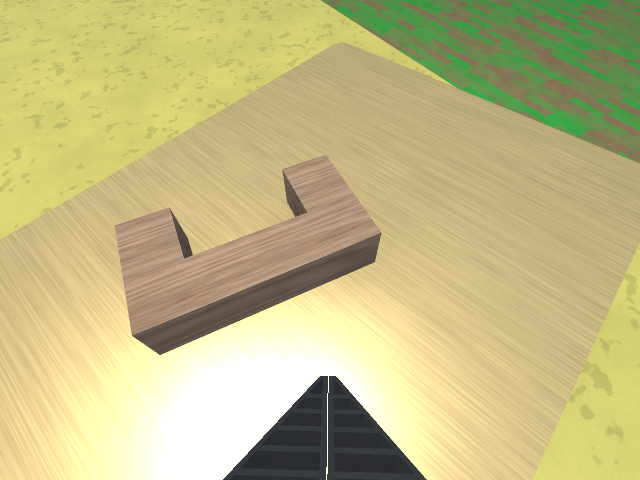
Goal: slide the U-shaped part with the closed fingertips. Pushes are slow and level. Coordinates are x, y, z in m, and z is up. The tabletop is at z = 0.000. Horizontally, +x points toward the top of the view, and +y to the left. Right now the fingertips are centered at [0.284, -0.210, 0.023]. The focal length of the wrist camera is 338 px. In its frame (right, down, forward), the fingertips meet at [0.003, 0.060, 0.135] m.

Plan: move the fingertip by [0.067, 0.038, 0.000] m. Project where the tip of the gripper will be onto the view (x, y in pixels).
[252, 250]

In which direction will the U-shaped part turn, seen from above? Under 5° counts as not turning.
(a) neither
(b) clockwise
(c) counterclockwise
a

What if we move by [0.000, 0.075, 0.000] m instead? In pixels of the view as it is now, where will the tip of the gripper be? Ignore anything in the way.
[142, 390]
